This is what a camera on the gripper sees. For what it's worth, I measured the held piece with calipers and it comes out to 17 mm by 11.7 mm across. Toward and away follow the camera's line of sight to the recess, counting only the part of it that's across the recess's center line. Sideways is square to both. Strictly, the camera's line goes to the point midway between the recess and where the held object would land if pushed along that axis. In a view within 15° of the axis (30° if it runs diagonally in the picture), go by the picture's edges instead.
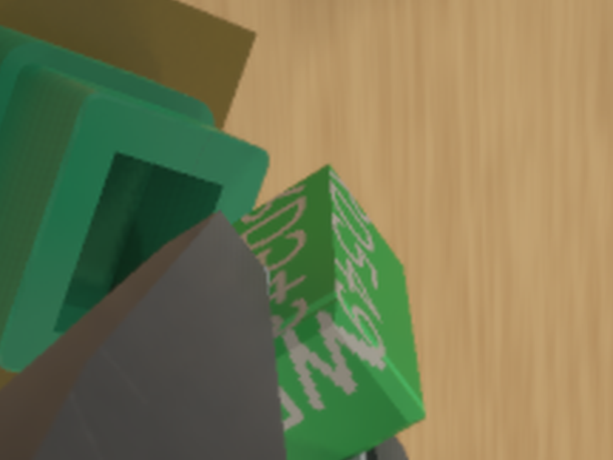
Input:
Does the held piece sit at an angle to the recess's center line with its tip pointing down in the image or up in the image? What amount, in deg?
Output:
up, 25°
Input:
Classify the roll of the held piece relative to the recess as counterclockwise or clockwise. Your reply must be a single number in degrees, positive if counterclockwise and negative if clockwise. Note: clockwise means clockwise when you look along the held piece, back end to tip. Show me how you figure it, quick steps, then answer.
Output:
Across its tip, its midline runs from [214, 303] to [357, 216]
Matched to the recess, that would run from [247, 327] to [324, 189]
So it's rolled about 29° clockwise
=> -29
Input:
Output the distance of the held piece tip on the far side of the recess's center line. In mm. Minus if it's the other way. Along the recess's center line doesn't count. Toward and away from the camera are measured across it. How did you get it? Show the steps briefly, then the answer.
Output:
Tip at [284, 260], recess at [139, 257]
Gap along the axis ≈ 17.2 mm
Pushed straight in, it lands at [187, 208]
Its miss has a component of 17.5 px away from the camera
Scale that way ≈ 8.74 px/mm
Offset = 17.5 / 8.74 = 2.0 mm
=> 2.0
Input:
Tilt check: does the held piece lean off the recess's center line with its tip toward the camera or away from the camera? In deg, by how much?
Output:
away, 24°
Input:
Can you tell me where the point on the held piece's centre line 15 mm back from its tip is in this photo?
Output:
[284, 348]
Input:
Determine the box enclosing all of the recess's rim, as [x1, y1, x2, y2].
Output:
[52, 151, 223, 355]
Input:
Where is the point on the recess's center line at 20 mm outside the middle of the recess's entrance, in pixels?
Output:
[250, 325]
